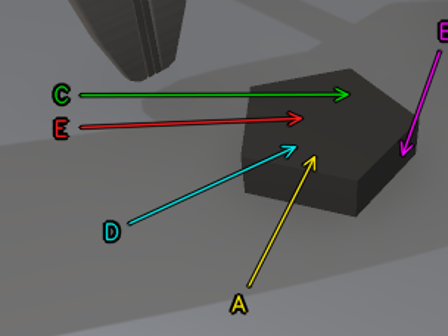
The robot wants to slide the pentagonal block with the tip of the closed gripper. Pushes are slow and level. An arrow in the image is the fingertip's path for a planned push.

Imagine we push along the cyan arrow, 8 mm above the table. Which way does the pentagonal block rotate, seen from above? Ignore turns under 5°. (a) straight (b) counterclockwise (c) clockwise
a
